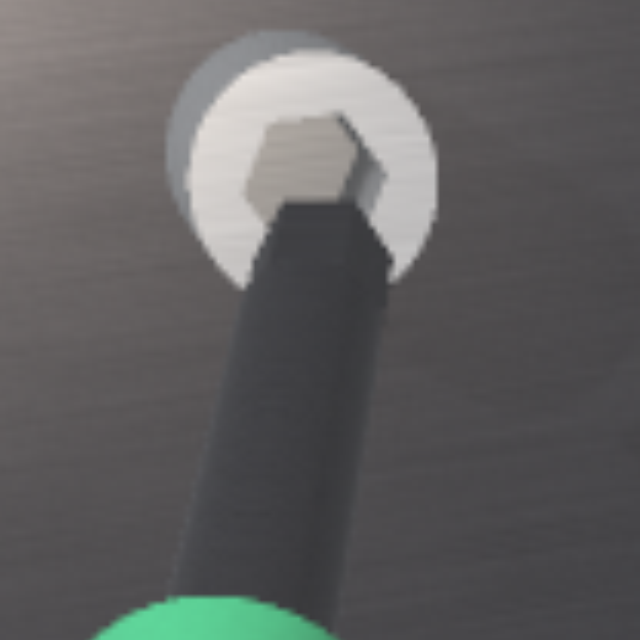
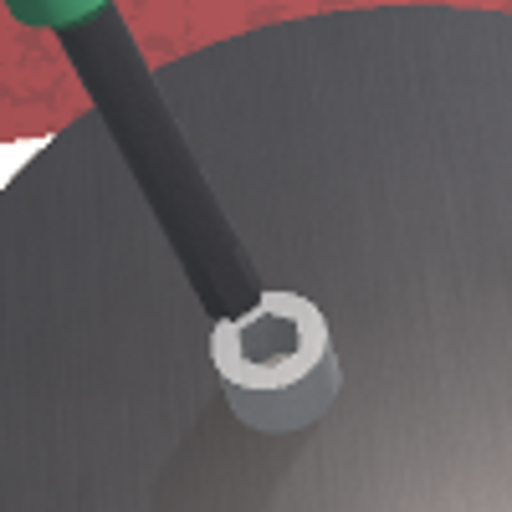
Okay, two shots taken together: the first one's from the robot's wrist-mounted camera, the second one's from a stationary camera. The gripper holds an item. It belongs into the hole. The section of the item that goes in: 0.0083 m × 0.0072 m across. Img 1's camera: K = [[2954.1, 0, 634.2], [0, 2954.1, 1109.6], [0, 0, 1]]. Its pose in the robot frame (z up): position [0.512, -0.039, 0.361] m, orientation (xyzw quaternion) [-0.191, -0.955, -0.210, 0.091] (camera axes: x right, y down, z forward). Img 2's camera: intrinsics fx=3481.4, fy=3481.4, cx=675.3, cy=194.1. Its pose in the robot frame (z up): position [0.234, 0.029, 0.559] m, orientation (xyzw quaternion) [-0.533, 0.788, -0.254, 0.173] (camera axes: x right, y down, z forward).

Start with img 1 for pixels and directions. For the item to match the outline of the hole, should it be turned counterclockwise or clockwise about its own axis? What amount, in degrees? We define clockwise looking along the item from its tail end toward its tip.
3° counterclockwise

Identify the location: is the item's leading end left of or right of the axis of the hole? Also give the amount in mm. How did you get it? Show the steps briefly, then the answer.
Tip at [324, 255], hole at [314, 184]
Gap along the axis ≈ 7.9 mm
Pushed straight in, it lands at [302, 231]
Its miss has a component of 14.8 px left
Scale that way ≈ 16.21 px/mm
Offset = 14.8 / 16.21 = 0.9 mm
=> 0.9 mm left

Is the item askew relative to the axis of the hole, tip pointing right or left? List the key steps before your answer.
Tip at [324, 255]
30 mm back along its center line: [276, 494]
If it were straight, that would be at [426, 366]
The difference has a component of 149.6 px left
At about 19.5 px/mm, that's 149.6 / 19.5 = 7.7 mm
Its tail end leans asin(7.7 / 30) = 15° that way, so its tip points right
=> right

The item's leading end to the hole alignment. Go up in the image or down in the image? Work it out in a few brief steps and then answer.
Tip at [324, 255], hole at [314, 184]
Gap along the axis ≈ 7.9 mm
Pushed straight in, it lands at [302, 231]
Its miss has a component of 46.2 px down in the image
Scale that way ≈ 16.85 px/mm
Offset = 46.2 / 16.85 = 2.7 mm
=> up

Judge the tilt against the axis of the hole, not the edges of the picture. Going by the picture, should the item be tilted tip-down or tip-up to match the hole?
tip-down

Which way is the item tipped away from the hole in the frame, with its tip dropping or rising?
rising

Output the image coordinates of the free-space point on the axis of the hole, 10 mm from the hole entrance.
[343, 212]

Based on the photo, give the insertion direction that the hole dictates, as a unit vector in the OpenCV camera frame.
[-0.26, -0.44, 0.86]

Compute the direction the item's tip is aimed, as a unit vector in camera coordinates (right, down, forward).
[0.00, -0.63, 0.78]

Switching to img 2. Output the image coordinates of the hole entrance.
[269, 340]

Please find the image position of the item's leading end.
[237, 303]

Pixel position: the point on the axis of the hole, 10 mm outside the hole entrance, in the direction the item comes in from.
[255, 298]

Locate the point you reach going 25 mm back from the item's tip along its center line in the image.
[162, 162]

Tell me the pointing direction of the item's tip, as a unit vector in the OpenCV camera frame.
[0.30, 0.73, 0.61]

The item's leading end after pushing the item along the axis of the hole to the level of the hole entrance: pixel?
[248, 336]
